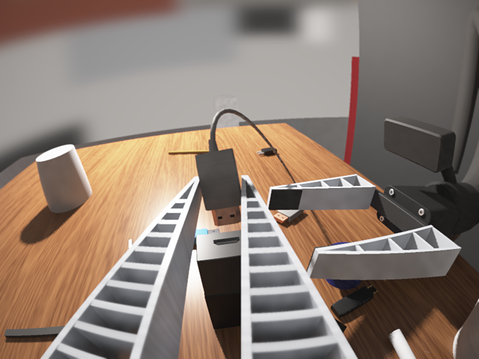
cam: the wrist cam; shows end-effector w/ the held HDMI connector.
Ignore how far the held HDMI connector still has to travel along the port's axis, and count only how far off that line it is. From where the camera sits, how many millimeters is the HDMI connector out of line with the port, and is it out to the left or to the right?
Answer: 1.7 mm, to the right

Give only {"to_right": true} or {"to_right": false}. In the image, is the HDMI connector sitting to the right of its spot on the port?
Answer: {"to_right": true}

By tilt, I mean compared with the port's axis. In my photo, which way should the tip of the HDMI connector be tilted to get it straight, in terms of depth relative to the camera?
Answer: Away from the camera

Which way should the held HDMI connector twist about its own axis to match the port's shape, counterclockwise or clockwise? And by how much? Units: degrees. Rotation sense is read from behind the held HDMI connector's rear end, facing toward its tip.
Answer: counterclockwise, 10°

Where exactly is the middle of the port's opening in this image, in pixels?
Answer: (226, 241)

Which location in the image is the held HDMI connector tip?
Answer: (228, 223)

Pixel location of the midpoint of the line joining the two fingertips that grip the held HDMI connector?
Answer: (221, 184)

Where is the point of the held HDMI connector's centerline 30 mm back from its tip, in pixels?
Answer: (216, 164)

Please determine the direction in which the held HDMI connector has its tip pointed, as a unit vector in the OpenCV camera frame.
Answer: [0.18, 0.97, 0.13]

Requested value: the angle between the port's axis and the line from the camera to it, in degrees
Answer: 48°

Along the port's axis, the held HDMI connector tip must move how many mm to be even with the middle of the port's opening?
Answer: 12.4 mm

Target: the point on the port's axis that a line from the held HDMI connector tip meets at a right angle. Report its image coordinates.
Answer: (224, 222)

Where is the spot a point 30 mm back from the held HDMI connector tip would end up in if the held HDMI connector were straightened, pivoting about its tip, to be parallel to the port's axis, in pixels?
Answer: (223, 168)

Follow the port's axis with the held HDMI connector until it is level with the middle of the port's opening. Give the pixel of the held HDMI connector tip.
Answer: (230, 241)

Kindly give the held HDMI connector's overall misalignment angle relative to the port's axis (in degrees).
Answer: 21°
